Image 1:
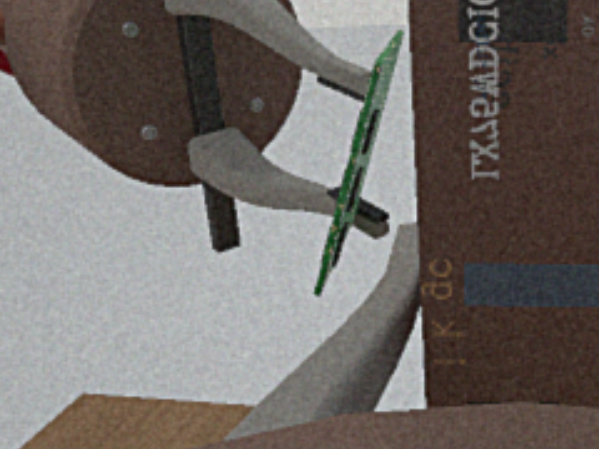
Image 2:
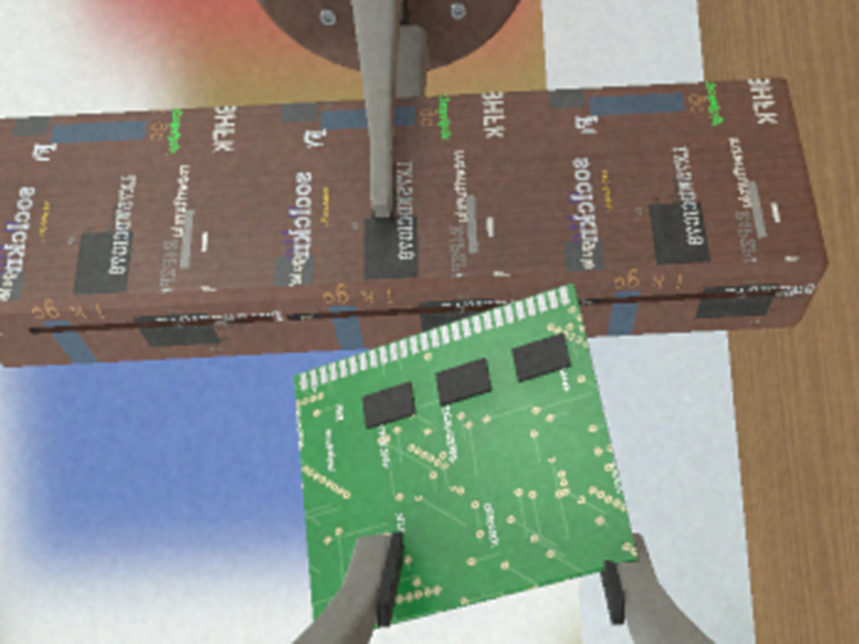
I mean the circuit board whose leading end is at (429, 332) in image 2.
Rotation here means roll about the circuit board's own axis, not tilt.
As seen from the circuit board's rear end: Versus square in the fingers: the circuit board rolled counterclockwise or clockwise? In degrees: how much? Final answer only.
Counterclockwise, 17°
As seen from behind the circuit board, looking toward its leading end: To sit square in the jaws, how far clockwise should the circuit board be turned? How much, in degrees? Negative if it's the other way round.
17
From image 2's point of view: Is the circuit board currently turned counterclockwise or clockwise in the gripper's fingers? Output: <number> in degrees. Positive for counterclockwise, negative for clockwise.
17
